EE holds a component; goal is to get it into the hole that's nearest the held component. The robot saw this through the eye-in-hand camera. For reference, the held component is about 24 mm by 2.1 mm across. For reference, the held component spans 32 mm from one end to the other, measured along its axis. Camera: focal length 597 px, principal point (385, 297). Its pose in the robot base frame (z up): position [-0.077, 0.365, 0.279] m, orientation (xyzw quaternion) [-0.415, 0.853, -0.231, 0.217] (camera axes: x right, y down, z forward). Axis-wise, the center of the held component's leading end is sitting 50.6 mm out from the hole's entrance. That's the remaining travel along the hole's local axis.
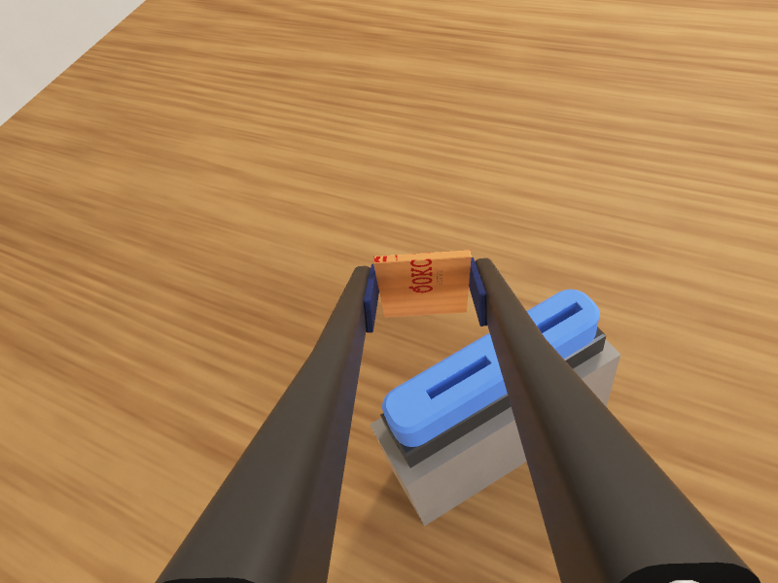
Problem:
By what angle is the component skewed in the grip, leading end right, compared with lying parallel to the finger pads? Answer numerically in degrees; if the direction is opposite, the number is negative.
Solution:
0

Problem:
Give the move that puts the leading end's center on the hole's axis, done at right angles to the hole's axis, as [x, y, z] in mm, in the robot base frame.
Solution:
[0.4, -7.5, 0.0]

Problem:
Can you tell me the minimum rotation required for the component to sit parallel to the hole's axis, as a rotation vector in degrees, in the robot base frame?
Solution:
[1, 10, 0]

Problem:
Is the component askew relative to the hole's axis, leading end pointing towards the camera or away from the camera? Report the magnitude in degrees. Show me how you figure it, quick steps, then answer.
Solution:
If it were straight, the component would be seen about 35° from end-on
It's seen about 25° from end-on
Its top leans 35 - 25 = 10° towards the camera, so its leading end points away from the camera
Answer: Away, 10°

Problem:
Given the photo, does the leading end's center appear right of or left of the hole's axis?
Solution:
Left

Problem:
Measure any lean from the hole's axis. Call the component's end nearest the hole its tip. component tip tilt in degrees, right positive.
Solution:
-4

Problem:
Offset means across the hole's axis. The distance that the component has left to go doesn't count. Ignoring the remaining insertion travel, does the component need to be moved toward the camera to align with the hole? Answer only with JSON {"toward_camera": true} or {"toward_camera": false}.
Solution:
{"toward_camera": false}

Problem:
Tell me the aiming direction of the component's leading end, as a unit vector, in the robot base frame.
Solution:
[0.18, -0.01, -0.98]

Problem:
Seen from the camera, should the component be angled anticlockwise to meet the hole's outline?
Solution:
Yes

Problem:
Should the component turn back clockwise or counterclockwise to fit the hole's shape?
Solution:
counterclockwise
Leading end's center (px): (425, 311)
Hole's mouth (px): (458, 376)
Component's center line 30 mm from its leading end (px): (422, 260)
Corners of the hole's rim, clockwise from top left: (425, 390), (485, 355), (491, 363), (431, 398)
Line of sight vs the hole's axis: 28°
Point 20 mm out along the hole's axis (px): (453, 349)
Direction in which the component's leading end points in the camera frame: [0.09, 0.45, 0.89]
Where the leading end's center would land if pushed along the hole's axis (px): (442, 389)
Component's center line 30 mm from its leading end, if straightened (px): (410, 246)
